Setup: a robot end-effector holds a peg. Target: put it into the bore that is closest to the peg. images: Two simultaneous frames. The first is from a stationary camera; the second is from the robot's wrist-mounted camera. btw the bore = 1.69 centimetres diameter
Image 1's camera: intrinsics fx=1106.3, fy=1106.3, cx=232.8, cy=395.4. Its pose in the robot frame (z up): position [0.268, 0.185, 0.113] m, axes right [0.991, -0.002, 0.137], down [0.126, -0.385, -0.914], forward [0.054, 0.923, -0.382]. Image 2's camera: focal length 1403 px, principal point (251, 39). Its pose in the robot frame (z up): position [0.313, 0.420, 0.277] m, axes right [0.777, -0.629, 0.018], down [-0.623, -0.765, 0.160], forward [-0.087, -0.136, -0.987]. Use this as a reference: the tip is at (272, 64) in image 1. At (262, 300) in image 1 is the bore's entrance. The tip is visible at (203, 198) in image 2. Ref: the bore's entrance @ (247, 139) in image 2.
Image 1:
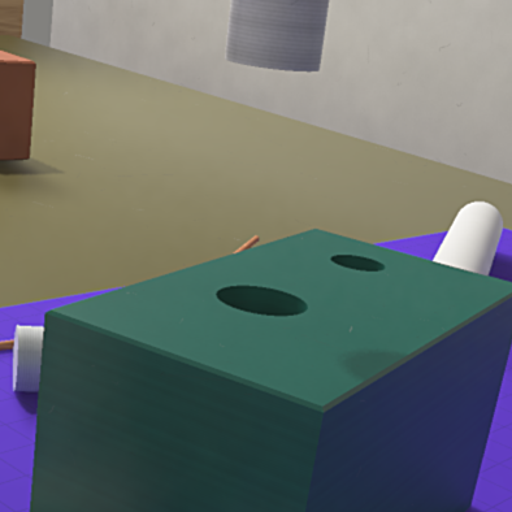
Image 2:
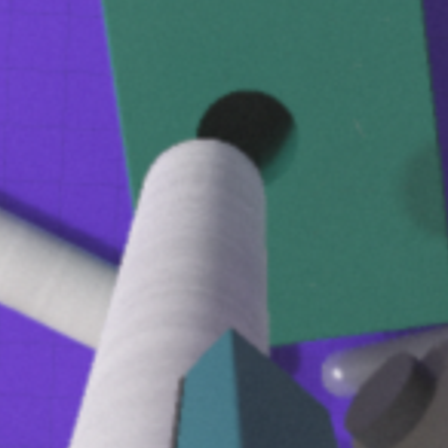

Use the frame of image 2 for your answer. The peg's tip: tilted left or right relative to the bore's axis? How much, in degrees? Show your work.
Tip at (203, 198)
50 mm back along its center line: (185, 342)
If it were straight, that would be at (195, 335)
The difference has a component of 10.2 px left
At about 10.08 px/mm, that's 10.2 / 10.08 = 1.0 mm
Its rear end leans asin(1.0 / 50) = 1° that way, so its tip points right
Final answer: Right, 1°
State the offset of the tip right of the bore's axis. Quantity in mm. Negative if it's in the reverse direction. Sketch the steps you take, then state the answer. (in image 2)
Tip at (203, 198), bore at (247, 139)
Gap along the axis ≈ 40.4 mm
Pushed straight in, it lands at (207, 131)
Its miss has a component of 39.6 px left
Scale that way ≈ 6.14 px/mm
Offset = 39.6 / 6.14 = 6.4 mm
Final answer: -6.4
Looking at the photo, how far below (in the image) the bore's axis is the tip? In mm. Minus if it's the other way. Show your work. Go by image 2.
Tip at (203, 198), bore at (247, 139)
Gap along the axis ≈ 40.4 mm
Pushed straight in, it lands at (207, 131)
Its miss has a component of 8.5 px up in the image
Scale that way ≈ 5.95 px/mm
Offset = 8.5 / 5.95 = 1.4 mm
Final answer: -1.4
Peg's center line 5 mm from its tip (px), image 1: (276, 33)
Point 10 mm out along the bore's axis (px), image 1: (270, 246)
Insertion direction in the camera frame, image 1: [-0.14, 0.91, 0.38]
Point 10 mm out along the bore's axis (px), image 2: (248, 154)
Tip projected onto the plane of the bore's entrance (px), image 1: (239, 288)
